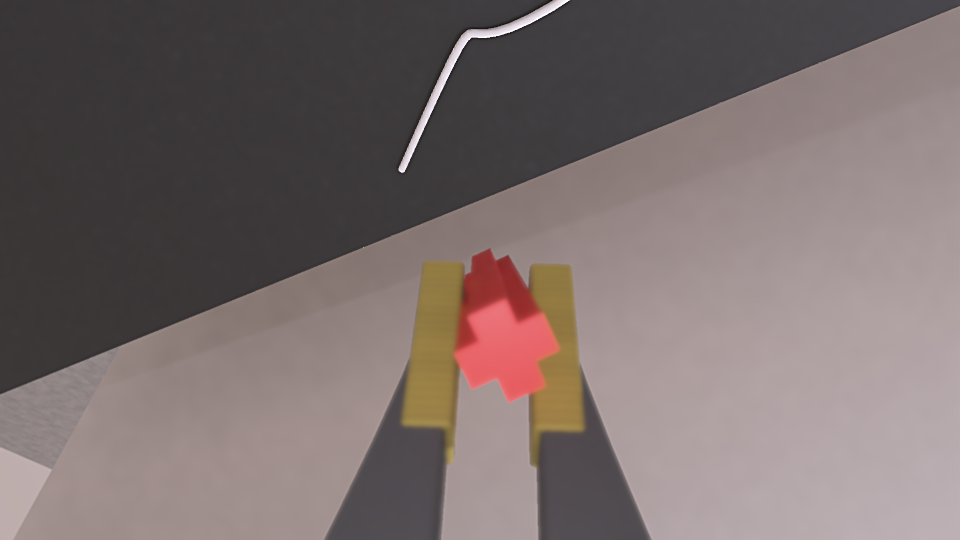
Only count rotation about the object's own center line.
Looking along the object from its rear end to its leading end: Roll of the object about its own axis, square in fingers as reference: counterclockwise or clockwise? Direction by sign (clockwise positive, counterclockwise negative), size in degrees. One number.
-26
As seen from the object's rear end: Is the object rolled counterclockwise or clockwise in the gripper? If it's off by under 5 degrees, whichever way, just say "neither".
Counterclockwise
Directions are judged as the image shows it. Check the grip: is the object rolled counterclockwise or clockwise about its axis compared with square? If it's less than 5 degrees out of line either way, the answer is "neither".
Counterclockwise
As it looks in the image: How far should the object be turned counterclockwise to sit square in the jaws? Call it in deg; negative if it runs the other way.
-26
